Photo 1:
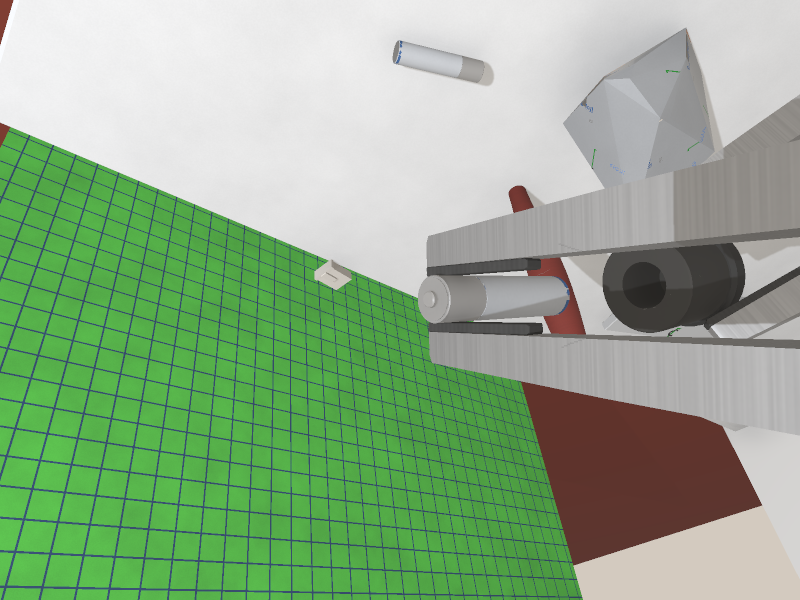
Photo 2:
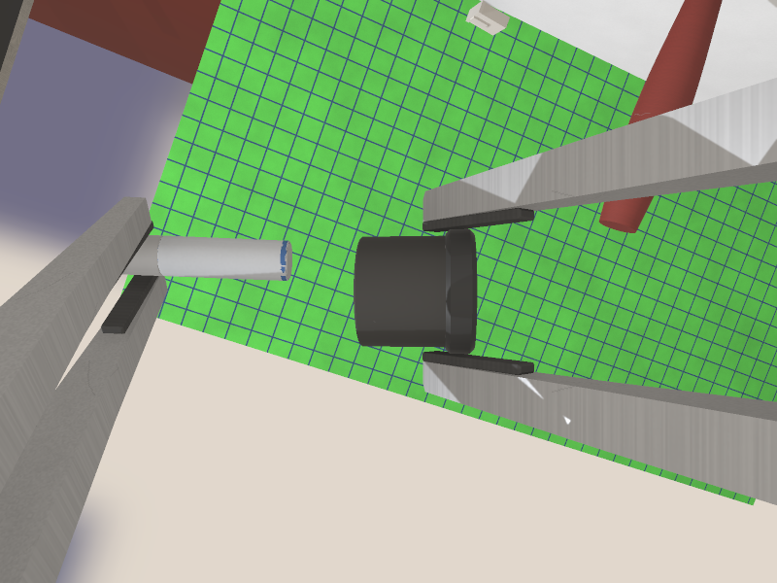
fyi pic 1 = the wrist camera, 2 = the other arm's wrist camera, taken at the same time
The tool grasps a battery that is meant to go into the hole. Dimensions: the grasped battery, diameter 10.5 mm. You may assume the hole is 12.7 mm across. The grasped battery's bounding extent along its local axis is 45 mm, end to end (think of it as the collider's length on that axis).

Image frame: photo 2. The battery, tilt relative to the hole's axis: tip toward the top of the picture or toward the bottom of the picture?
Down
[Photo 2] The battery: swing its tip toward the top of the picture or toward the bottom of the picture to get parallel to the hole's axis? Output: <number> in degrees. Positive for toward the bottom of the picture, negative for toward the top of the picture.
-2
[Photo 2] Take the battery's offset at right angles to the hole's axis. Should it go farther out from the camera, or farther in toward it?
Farther in toward the camera, 11 mm.
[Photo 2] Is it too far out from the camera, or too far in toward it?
Too far out from the camera, 11 mm.
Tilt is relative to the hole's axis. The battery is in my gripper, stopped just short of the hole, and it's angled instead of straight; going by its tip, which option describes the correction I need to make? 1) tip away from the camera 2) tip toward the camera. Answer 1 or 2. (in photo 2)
2
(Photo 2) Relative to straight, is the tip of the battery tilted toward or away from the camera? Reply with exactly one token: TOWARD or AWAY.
AWAY
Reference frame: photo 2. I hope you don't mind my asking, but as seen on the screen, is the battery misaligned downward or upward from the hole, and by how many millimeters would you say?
Upward, 8 mm
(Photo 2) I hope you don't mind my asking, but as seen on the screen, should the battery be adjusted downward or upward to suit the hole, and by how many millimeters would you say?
Downward, 8 mm
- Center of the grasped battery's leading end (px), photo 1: (553, 295)
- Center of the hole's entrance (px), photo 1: (643, 285)
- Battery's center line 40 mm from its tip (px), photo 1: (445, 298)
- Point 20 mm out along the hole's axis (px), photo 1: (597, 294)
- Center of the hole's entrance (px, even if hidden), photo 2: (362, 291)
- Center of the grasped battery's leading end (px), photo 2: (289, 260)
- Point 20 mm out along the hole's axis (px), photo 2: (280, 291)
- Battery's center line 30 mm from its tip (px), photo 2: (173, 256)
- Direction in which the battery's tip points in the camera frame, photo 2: [1.00, 0.04, 0.03]
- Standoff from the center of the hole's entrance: 21 mm
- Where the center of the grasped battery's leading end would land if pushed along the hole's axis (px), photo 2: (368, 260)
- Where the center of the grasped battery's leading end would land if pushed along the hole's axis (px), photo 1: (600, 286)
